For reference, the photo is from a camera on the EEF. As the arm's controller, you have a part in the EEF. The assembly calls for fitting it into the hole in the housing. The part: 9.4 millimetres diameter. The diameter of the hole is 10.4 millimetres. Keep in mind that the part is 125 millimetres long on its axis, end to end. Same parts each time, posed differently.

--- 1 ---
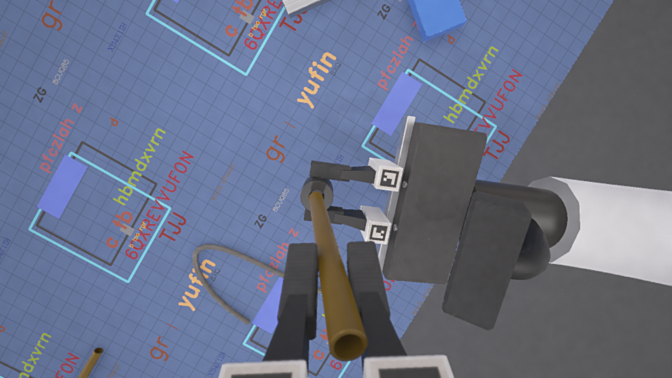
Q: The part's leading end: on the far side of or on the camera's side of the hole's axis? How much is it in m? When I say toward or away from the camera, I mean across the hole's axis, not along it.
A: 0.0017 m to the camera's side

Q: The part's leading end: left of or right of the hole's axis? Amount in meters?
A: 0.0005 m left
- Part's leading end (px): (315, 198)
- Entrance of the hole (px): (316, 197)
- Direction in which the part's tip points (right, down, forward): [-0.13, -0.25, 0.96]

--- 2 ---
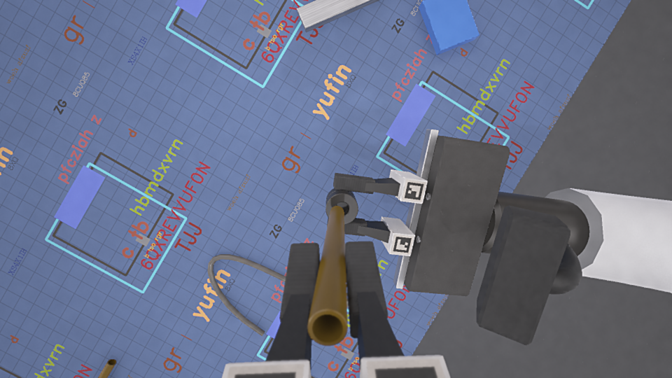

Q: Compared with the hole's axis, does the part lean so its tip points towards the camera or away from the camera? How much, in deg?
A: 6 degrees away

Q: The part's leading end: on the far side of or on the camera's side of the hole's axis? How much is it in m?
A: 0.0010 m to the camera's side

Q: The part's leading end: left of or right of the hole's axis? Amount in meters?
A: 0.0038 m left
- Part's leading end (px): (337, 212)
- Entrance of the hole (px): (342, 209)
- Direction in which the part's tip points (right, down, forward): [0.02, -0.13, 0.99]

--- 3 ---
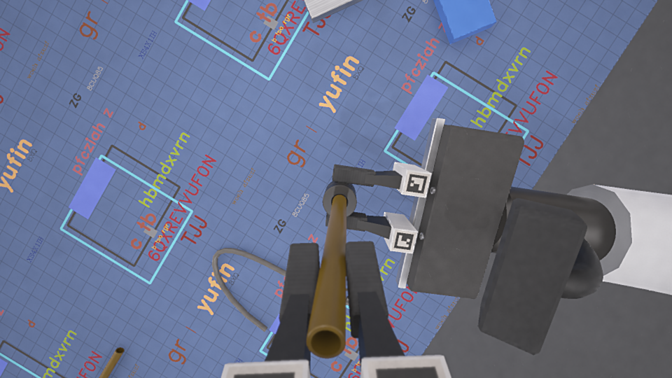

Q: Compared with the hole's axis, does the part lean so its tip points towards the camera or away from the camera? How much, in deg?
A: 0 degrees

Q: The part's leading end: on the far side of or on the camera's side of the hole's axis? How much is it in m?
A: 0.0005 m to the camera's side
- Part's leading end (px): (339, 201)
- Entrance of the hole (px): (339, 202)
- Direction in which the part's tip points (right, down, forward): [0.04, -0.22, 0.97]

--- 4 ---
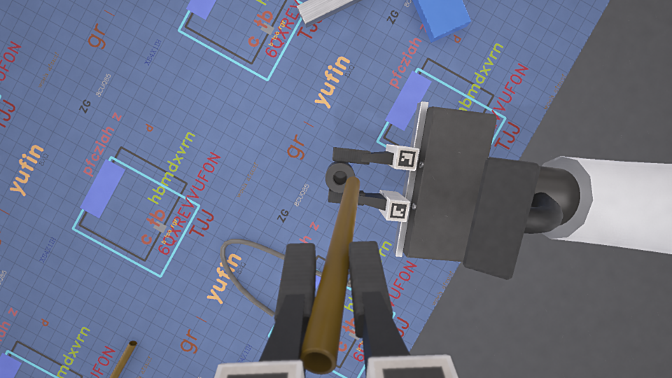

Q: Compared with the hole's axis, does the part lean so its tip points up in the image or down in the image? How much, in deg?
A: 11 degrees up

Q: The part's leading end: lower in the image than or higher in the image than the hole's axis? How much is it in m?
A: 0.0016 m higher

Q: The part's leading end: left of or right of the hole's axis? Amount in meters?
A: 0.0083 m right
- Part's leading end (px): (353, 183)
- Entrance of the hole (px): (340, 178)
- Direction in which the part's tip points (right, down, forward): [0.13, -0.37, 0.92]

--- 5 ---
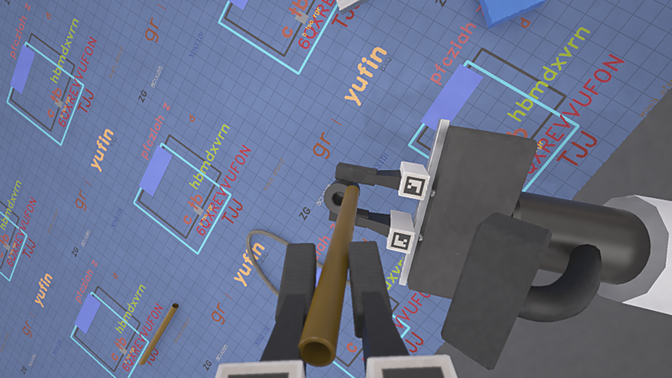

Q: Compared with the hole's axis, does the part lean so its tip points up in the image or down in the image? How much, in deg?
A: 1 degree up

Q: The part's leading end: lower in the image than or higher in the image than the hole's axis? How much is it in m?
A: 0.0089 m higher

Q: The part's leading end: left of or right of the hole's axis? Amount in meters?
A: 0.0110 m right
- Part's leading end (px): (352, 192)
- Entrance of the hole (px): (339, 199)
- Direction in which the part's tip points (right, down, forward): [0.13, -0.30, 0.95]

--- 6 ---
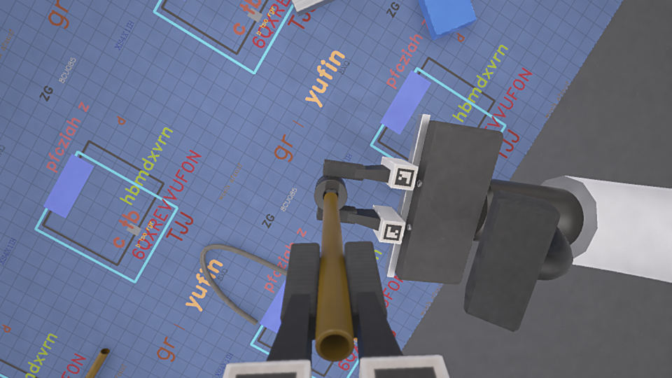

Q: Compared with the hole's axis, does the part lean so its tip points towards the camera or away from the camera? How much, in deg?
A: 0 degrees

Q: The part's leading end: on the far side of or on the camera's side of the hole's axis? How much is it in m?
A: 0.0000 m

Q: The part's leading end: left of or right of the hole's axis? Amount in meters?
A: 0.0000 m
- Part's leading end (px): (330, 198)
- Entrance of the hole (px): (330, 196)
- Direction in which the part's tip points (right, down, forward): [-0.03, -0.25, 0.97]

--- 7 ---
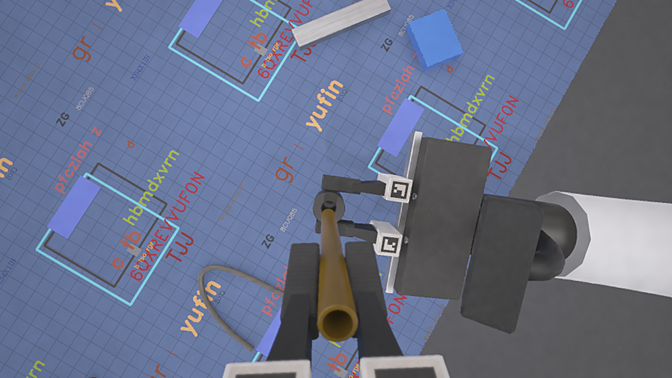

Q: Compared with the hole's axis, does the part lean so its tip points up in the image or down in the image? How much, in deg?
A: 2 degrees down

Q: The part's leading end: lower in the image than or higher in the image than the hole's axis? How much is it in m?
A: 0.0026 m lower

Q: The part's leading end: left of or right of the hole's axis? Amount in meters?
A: 0.0004 m left
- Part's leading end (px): (328, 215)
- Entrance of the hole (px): (328, 208)
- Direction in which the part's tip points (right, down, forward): [-0.05, -0.11, 0.99]

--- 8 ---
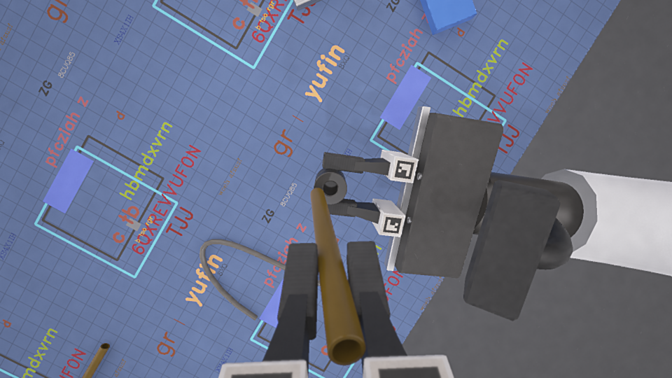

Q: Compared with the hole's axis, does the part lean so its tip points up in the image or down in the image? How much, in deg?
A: 2 degrees up

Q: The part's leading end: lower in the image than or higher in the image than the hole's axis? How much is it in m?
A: 0.0020 m lower

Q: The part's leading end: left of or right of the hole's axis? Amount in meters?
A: 0.0090 m left
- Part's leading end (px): (317, 194)
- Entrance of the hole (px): (330, 188)
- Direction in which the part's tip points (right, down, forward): [-0.12, -0.28, 0.95]
